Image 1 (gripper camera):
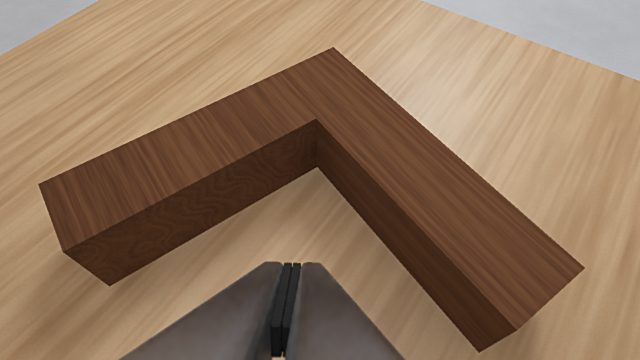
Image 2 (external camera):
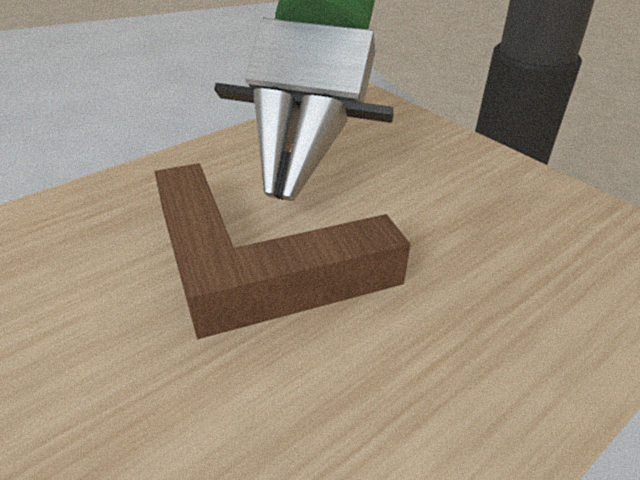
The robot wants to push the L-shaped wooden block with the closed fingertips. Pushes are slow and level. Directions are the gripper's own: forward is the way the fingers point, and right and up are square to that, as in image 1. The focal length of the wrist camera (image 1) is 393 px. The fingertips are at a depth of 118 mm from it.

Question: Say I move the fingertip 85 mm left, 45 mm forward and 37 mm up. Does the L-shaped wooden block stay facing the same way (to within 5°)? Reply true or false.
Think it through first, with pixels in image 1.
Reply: The push goes from (292, 275) to (83, 126).
In image 1, it goes mostly left.
The center of mass is at (309, 177). Projected to the push's height, it's at (309, 161).
The push's line passes below the center of mass.
Pushing left, below the center of mass, turns it clockwise.
Answer: false

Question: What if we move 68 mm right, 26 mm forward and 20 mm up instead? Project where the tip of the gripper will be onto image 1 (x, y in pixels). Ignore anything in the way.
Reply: (493, 189)

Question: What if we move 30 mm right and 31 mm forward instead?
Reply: (378, 234)
